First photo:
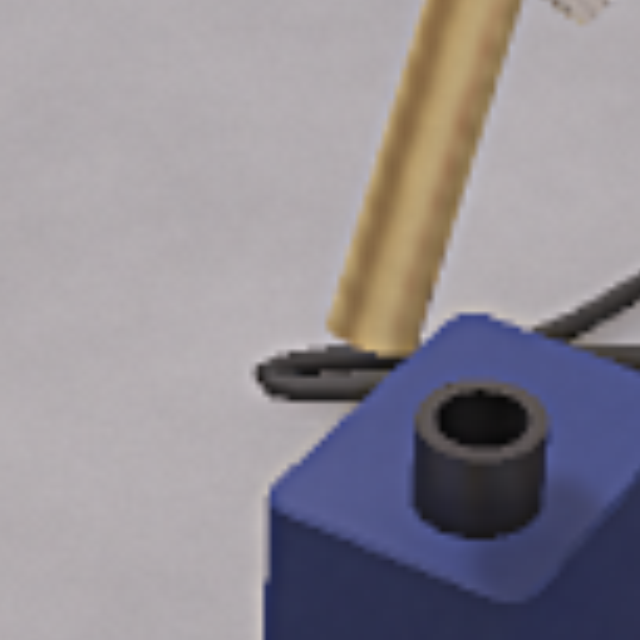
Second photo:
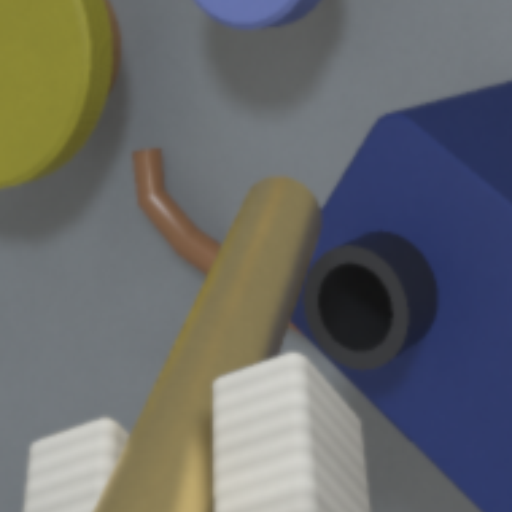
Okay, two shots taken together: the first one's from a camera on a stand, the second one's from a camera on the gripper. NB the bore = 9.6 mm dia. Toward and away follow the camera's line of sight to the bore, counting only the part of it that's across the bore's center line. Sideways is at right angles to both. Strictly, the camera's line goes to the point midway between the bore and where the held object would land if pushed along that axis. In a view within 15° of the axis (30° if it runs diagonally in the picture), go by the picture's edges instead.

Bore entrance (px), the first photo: x=482, y=419
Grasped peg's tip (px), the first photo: x=371, y=335
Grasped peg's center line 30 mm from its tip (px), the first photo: x=459, y=47
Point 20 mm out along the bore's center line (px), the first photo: x=493, y=253
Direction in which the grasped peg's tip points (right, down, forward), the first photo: [-0.30, 0.94, 0.14]
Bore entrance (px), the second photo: x=354, y=307
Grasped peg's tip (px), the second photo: x=282, y=216
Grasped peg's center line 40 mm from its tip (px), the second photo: x=193, y=430
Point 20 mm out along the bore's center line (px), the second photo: x=277, y=349
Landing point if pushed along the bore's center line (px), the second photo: x=329, y=198
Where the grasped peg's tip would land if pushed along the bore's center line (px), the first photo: x=366, y=440
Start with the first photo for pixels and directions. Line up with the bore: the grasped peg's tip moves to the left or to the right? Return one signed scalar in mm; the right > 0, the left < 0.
11
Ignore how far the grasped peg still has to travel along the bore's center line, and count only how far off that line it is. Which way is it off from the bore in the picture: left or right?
Left
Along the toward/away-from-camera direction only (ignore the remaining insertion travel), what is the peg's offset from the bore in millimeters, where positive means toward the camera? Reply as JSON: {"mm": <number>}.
{"mm": 4}
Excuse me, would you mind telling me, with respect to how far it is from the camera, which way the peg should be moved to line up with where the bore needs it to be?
Farther from the camera
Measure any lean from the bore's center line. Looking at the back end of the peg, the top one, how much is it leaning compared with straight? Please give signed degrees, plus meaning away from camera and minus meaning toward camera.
+17°
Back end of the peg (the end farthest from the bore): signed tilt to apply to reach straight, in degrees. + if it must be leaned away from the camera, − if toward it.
-17°
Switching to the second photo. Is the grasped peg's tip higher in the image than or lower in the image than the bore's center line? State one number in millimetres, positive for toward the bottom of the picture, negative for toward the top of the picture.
-12
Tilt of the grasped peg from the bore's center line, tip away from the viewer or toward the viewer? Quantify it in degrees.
Away, 7°
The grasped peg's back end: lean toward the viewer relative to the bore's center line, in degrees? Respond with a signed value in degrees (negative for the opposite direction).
7
